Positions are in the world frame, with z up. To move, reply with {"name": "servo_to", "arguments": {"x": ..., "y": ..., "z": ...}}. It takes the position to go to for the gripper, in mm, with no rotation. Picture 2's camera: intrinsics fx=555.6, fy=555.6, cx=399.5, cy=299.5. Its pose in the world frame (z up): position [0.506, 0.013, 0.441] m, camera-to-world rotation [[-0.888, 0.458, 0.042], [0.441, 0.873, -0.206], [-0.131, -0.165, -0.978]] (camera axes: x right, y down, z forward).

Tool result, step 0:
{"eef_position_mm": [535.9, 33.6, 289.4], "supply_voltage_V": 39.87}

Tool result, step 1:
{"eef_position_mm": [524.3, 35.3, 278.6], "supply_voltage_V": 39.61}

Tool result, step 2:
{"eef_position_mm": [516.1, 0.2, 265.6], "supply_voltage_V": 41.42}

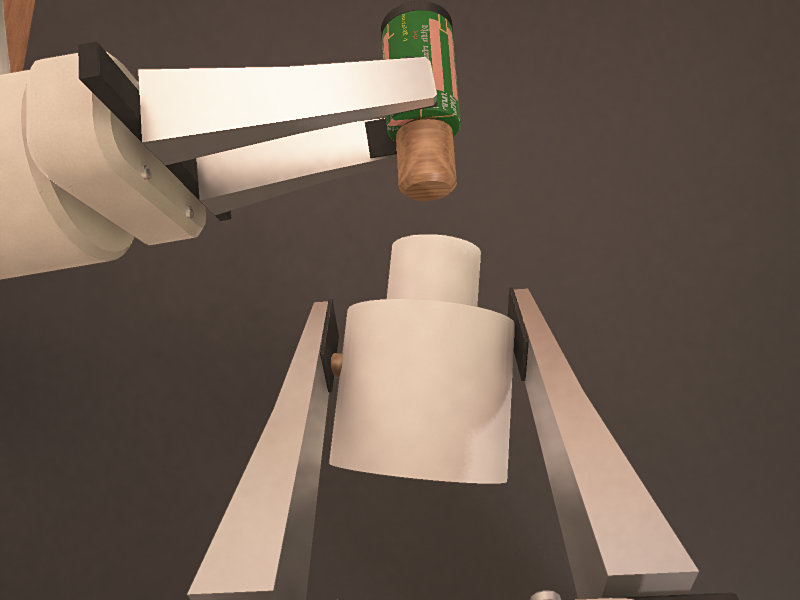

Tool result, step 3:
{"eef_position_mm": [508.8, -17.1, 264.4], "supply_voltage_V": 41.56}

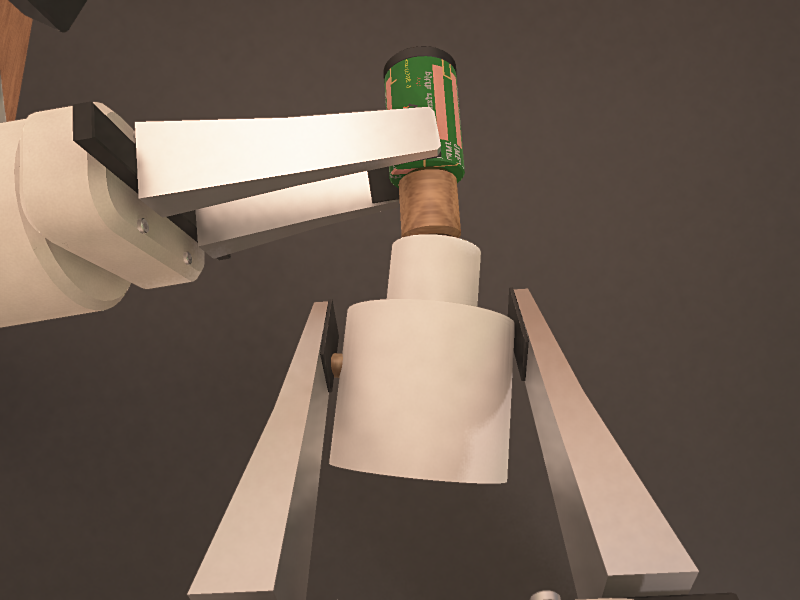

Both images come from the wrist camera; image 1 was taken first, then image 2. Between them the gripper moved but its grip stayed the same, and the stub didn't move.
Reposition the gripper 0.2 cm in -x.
{"name": "servo_to", "arguments": {"x": 506.8, "y": -17.1, "z": 264.4}}
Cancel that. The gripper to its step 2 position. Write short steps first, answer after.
Now at [508.8, -17.1, 264.4]
Move by [7.3, 17.3, 1.2]
x: 508.8 + 7.3 = 516.1
y: -17.1 + 17.3 = 0.2
z: 264.4 + 1.2 = 265.6
Answer: {"name": "servo_to", "arguments": {"x": 516.1, "y": 0.2, "z": 265.6}}
